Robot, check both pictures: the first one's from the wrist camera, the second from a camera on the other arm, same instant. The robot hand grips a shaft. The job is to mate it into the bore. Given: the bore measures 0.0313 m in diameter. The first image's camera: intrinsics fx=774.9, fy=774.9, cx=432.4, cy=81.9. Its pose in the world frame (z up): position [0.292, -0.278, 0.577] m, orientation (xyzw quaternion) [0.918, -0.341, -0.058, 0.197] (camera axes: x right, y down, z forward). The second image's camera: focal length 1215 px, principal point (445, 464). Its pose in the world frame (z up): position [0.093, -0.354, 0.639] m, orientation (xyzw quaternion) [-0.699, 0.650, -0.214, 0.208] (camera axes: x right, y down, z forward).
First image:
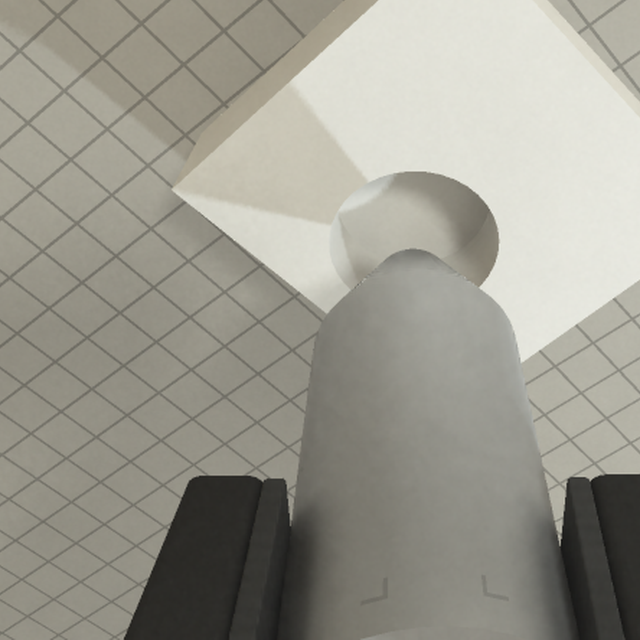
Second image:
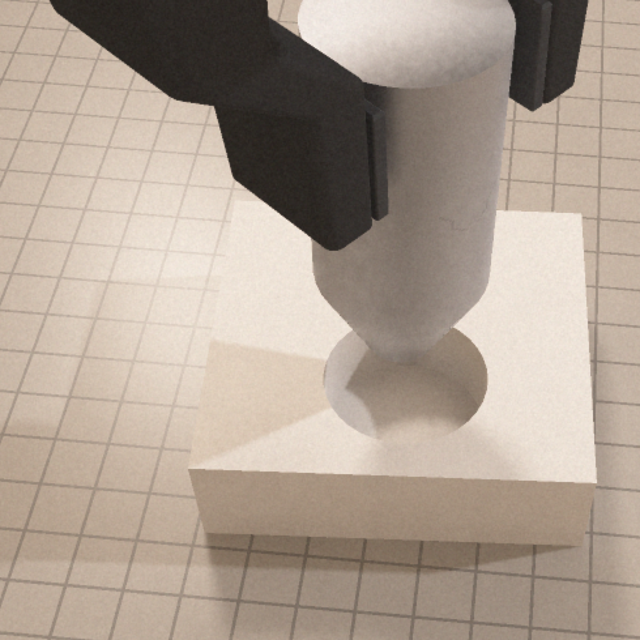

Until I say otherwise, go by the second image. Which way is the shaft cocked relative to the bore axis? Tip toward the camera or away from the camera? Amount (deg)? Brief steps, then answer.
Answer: If it were straight, the shaft would be seen about 41° from end-on
It's seen about 42° from end-on
Its tail end leans 42 - 41 = 1° away from the camera, so its tip points toward the camera
Answer: Toward, 1°
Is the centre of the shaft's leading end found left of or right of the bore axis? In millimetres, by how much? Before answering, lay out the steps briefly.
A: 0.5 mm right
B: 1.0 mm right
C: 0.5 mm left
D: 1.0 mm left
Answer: Tip at (400, 336), bore at (405, 376)
Gap along the axis ≈ 11.0 mm
Pushed straight in, it lands at (400, 374)
Its miss has a component of 5.4 px left
Scale that way ≈ 5.27 px/mm
Offset = 5.4 / 5.27 = 1.0 mm
Answer: D
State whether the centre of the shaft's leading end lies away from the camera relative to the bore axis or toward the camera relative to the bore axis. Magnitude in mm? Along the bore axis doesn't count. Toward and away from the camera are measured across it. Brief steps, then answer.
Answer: The second image: tip at (400, 336), bore at (405, 376)
The first image: tip at (412, 278), bore at (414, 245)
Let g be the gap along the axis, d the offset away from the second image's camera, and s the offset to the right in the second image
s ≈ -1.0 mm
In the second image it looks 7.3 mm out along the axis: 0.63 g + 0.78 d = 7.3
In the first image it looks 5.5 mm out along the axis: 0.58 g - 0.58 d + 0.57 s = 5.5
Solving: g = 11.0 mm, d = 0.5 mm
Answer: Away, 0.5 mm
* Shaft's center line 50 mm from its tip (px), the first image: (424, 563)
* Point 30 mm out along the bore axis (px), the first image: (415, 365)
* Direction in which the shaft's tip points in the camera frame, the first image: [-0.05, -0.40, 0.92]
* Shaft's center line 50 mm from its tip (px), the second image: (405, 113)
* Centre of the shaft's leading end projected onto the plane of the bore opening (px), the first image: (412, 240)
